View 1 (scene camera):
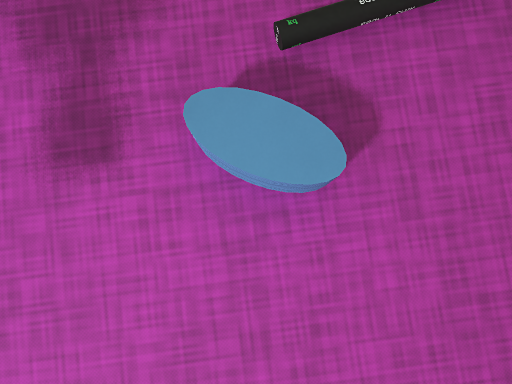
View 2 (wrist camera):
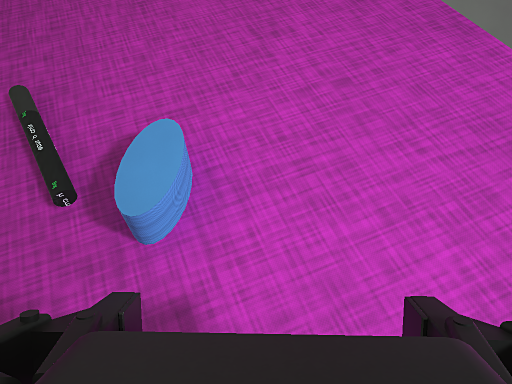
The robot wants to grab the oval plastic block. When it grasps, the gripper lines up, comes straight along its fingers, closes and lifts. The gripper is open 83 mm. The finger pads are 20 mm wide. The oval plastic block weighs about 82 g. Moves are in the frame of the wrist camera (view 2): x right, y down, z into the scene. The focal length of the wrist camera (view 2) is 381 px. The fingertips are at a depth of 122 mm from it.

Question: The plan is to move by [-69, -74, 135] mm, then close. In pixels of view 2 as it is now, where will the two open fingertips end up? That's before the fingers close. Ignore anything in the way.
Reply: [99, 144] and [221, 144]

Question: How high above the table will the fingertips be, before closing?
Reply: 37 mm

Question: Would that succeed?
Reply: Yes

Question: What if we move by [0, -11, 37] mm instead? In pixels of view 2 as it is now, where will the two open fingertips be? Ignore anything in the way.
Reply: [167, 265] and [367, 268]

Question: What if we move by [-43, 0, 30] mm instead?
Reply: [58, 295] and [264, 298]

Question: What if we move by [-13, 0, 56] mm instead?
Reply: [150, 280] and [328, 283]

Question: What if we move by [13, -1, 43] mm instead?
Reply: [202, 284] and [395, 287]

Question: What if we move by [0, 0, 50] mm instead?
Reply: [175, 283] and [359, 286]

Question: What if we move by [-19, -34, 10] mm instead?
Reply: [95, 214] and [334, 215]
